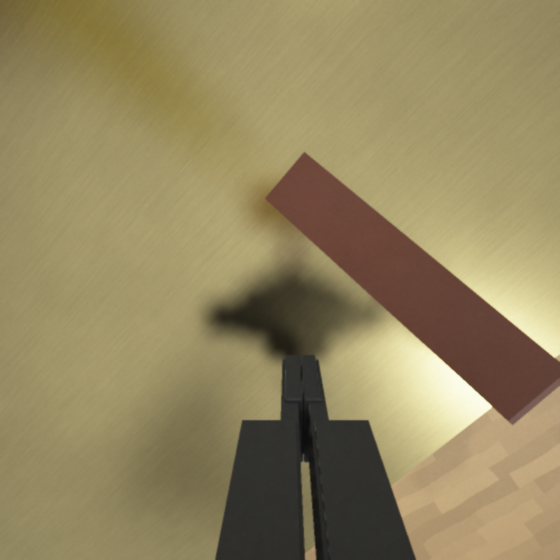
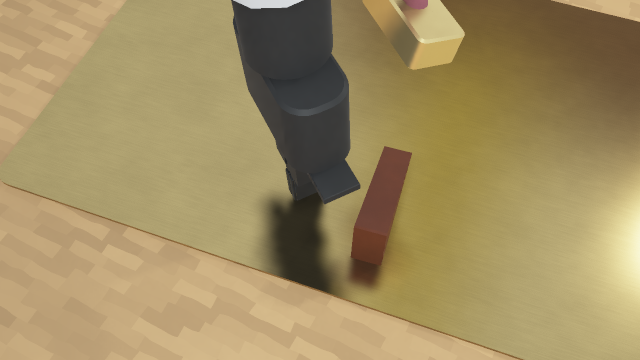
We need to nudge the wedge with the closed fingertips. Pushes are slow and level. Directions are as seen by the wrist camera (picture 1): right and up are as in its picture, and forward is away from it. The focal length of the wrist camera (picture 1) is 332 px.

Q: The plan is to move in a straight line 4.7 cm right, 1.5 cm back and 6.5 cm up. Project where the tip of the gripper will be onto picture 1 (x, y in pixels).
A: (434, 216)

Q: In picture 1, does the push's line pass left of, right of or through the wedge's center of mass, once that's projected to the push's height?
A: Left of it

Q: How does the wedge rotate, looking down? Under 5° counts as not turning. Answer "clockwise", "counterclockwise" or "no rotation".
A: clockwise

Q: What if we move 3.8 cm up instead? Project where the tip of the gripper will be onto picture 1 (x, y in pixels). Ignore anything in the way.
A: (300, 288)

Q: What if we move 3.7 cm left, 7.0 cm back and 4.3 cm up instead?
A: (131, 271)
